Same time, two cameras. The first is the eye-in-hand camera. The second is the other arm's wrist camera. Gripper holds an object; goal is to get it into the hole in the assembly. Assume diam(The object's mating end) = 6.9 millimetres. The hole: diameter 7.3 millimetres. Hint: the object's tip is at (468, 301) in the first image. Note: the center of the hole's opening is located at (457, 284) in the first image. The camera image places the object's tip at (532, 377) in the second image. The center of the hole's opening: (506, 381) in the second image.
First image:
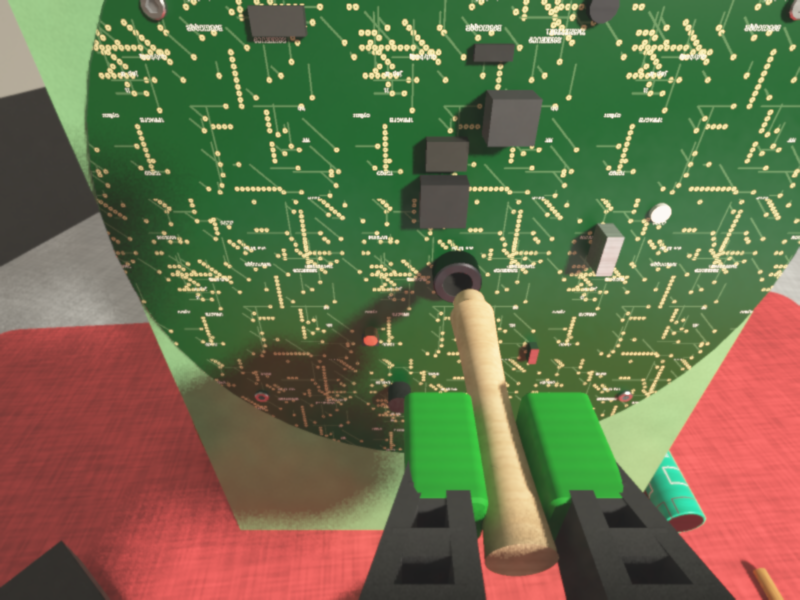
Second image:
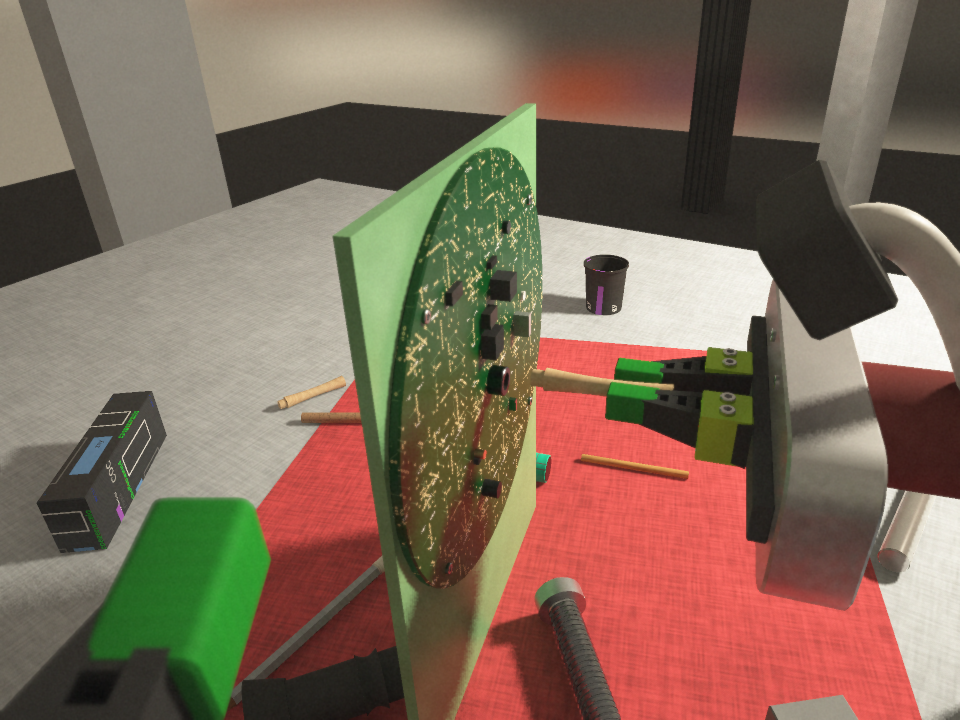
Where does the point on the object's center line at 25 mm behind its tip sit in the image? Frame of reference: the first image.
(485, 384)
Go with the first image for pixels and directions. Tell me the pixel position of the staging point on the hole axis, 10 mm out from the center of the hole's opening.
(462, 309)
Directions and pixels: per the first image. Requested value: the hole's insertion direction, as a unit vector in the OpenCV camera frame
[0.00, -0.60, 0.80]
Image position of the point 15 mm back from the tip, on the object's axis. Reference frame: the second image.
(568, 382)
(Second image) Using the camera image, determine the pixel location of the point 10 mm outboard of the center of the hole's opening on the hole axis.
(529, 384)
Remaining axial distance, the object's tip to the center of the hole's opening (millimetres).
11 mm
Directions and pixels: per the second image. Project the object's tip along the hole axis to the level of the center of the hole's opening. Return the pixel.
(506, 373)
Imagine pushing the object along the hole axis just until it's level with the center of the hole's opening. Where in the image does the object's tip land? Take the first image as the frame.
(463, 274)
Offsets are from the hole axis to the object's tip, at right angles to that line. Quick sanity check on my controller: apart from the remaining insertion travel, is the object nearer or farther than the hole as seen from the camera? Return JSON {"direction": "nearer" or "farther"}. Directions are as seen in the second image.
{"direction": "nearer"}
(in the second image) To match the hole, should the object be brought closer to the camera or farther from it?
Farther
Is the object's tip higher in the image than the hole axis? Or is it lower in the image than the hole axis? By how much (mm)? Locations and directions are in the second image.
Higher, 3 mm
